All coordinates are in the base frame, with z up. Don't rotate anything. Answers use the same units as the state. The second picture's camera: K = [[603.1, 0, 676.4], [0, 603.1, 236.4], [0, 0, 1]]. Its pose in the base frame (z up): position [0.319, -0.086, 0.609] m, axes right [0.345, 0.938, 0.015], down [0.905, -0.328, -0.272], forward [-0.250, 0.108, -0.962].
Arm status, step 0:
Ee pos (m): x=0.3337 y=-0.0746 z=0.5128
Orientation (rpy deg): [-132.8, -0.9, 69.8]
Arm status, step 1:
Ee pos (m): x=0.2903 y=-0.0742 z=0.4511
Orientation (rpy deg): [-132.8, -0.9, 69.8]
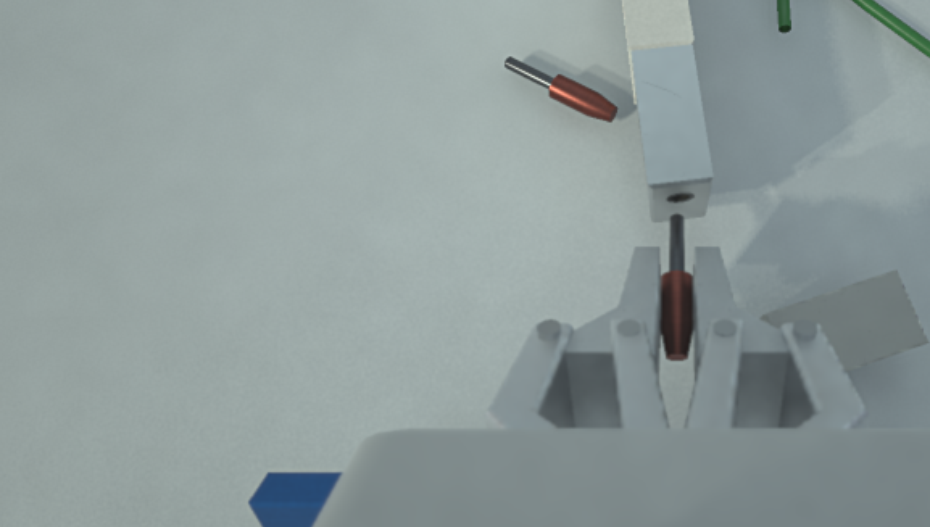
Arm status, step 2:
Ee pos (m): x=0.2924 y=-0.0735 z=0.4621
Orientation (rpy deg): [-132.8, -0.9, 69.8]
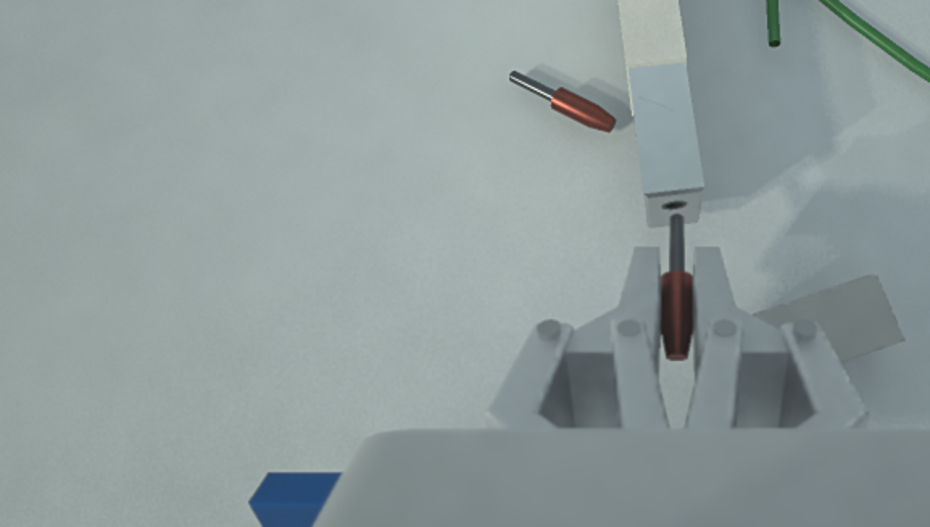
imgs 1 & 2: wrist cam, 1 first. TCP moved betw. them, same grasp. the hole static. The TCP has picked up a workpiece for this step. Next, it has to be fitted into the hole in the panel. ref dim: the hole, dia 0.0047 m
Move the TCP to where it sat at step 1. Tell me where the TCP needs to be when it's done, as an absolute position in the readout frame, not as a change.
x=0.2903 y=-0.0742 z=0.4511

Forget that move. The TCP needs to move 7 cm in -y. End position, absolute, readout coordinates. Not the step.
x=0.2924 y=-0.1435 z=0.4621
